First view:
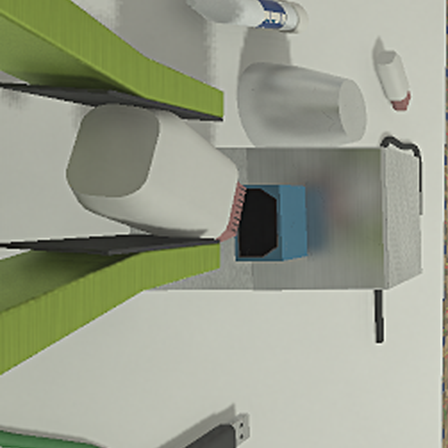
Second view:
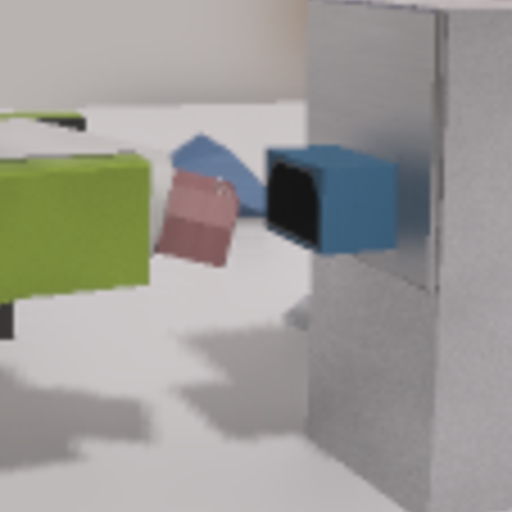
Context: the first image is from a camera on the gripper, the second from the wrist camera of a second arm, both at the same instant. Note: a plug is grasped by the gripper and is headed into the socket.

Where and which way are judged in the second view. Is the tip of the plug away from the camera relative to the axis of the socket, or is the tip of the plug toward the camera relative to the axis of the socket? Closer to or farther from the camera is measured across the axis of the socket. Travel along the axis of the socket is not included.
away
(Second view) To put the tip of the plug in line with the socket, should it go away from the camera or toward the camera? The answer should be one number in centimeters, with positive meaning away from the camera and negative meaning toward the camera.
-0.54
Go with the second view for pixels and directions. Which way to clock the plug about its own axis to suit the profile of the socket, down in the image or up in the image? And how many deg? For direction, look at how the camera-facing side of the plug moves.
up, 4°
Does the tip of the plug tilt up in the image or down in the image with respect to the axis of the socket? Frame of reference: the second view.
down
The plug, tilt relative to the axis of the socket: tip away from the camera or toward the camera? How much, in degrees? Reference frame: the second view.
toward, 14°
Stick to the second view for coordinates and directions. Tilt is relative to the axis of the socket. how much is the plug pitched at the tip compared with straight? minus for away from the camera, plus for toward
+14°
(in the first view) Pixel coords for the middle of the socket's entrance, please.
[257, 223]
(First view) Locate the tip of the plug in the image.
[219, 209]
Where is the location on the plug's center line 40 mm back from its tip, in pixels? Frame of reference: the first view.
[135, 161]
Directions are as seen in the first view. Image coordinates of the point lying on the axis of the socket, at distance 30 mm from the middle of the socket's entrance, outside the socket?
[182, 227]
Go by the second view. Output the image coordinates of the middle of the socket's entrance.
[292, 200]
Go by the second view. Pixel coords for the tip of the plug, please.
[227, 222]
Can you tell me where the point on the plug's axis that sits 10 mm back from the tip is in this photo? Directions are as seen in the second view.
[175, 209]
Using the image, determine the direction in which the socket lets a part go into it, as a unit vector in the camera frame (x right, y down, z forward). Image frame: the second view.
[0.93, -0.04, 0.37]
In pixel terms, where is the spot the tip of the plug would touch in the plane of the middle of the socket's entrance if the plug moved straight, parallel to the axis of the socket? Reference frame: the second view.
[281, 218]
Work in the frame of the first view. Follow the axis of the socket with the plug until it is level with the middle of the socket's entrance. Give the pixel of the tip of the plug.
[243, 209]
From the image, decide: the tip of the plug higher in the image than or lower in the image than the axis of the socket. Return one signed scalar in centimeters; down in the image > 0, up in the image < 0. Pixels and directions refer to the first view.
-0.47
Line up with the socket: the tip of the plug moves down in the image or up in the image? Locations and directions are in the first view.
down
